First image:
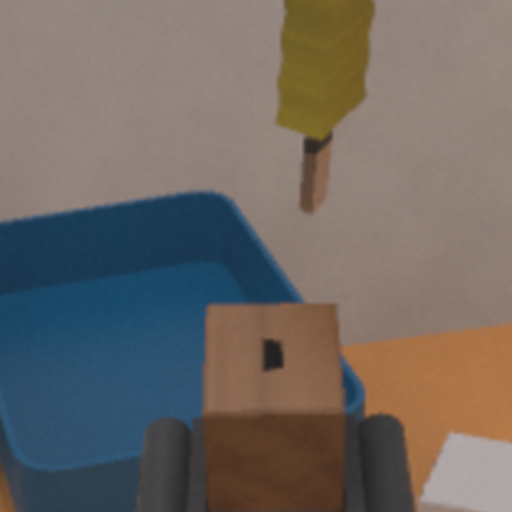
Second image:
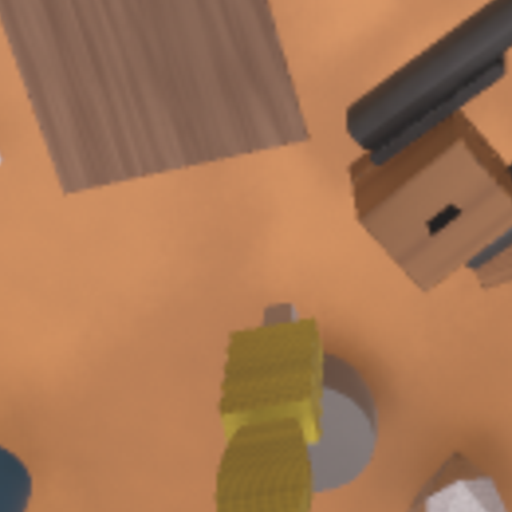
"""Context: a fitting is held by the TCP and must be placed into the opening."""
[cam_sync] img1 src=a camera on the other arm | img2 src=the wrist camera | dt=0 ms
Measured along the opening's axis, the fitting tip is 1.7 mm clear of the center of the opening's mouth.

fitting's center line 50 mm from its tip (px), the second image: [266, 464]
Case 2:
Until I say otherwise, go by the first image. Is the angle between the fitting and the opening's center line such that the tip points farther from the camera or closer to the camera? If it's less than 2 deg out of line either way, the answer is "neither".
neither
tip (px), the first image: [313, 207]
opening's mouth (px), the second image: [442, 218]
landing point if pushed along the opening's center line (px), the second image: [279, 302]
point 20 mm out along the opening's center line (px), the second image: [458, 274]
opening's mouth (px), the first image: [272, 354]
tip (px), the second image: [279, 307]
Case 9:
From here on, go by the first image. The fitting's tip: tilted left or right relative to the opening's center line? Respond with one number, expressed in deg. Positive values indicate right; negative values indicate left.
-4.0
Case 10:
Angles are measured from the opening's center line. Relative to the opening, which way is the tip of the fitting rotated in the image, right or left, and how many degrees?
Left, 4.0 degrees
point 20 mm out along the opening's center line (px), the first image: [269, 208]
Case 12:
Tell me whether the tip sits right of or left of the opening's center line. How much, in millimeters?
right, 4.9 mm
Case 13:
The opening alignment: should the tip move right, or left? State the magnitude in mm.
left, 4.9 mm
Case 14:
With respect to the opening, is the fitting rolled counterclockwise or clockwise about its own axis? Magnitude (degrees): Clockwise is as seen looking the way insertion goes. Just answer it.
clockwise, 29.2 deg
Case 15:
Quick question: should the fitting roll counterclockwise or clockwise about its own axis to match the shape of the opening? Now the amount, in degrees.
counterclockwise, 29.2 deg
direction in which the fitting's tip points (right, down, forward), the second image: [0.07, -0.41, 0.91]
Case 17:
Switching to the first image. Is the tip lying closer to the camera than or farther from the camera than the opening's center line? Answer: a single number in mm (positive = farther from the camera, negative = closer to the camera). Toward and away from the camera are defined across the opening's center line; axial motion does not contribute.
+26.0
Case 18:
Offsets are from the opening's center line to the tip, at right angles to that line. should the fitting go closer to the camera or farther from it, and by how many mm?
closer to the camera, 26.0 mm
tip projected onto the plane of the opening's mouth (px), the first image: [313, 218]
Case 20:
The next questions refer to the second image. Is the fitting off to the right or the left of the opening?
It's off to the left.
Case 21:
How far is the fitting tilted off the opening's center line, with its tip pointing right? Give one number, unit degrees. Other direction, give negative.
+2.6
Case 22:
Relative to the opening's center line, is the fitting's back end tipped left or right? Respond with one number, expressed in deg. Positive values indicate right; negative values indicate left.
-2.6
